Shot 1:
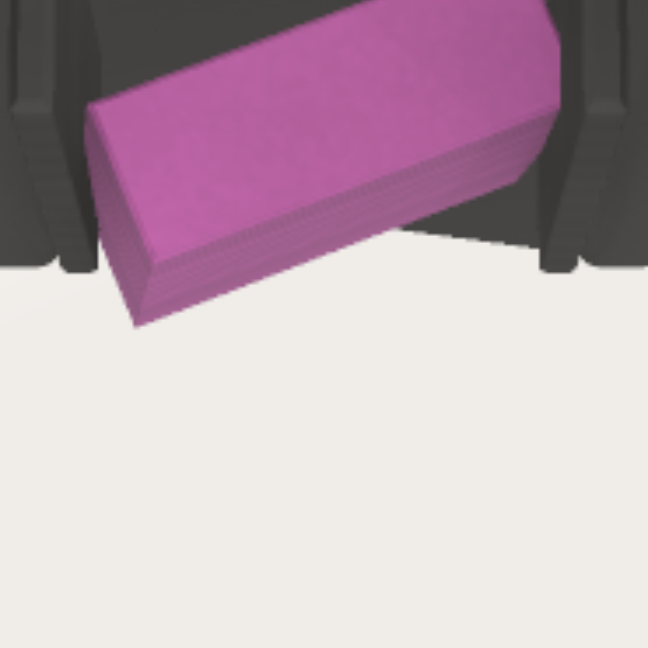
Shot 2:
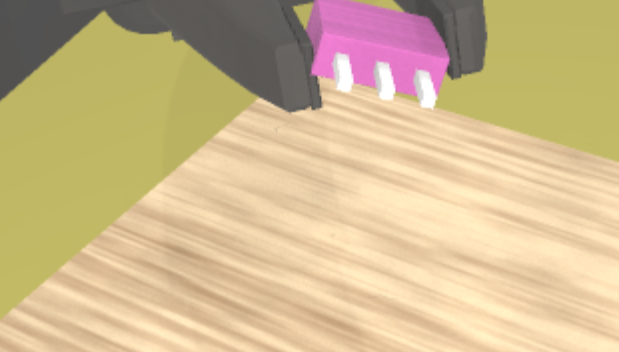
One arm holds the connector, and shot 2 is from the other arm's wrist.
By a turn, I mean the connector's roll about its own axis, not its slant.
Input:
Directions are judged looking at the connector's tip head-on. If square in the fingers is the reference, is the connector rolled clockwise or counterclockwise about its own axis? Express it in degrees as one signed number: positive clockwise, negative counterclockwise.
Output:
+22

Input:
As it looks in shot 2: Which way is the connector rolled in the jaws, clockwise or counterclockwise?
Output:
clockwise

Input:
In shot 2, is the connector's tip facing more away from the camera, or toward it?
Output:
toward

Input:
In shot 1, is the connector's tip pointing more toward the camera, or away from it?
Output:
away

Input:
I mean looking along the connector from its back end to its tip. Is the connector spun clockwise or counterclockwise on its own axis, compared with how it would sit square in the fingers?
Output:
counterclockwise
